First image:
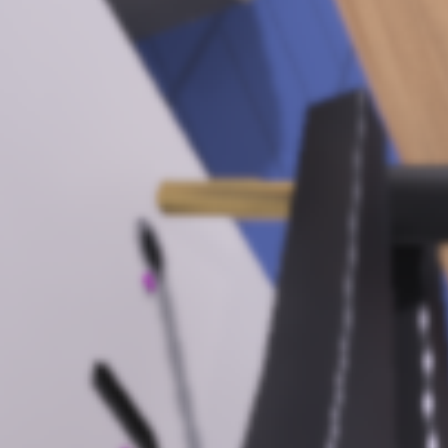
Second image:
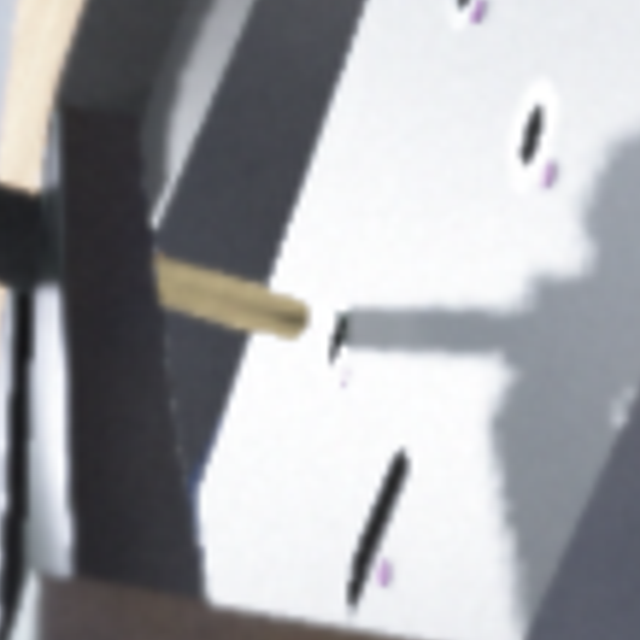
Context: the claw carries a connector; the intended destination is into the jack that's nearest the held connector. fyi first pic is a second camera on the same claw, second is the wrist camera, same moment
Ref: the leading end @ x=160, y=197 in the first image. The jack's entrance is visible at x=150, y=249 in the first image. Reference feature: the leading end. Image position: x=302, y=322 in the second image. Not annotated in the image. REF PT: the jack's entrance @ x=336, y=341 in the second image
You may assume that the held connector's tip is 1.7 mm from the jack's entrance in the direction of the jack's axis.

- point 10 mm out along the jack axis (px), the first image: x=238, y=221
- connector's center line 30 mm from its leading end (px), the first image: x=439, y=205
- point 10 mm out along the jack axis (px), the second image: x=219, y=318
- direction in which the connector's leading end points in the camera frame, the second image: [0.87, 0.26, 0.43]
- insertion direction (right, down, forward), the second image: [0.97, 0.19, 0.12]
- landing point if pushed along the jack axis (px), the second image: x=320, y=325
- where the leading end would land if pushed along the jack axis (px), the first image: x=146, y=202
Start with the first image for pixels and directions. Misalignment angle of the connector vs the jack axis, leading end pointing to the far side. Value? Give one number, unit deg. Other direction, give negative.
3.2
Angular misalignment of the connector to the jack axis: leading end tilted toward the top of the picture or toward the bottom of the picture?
up
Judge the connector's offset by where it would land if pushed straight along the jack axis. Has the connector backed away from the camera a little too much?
Yes
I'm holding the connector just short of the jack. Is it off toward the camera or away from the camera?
It's off away from the camera.
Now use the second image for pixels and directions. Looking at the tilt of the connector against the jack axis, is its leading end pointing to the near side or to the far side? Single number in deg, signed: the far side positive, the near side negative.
18.6
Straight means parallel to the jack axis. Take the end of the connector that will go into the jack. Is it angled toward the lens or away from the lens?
Away from the lens
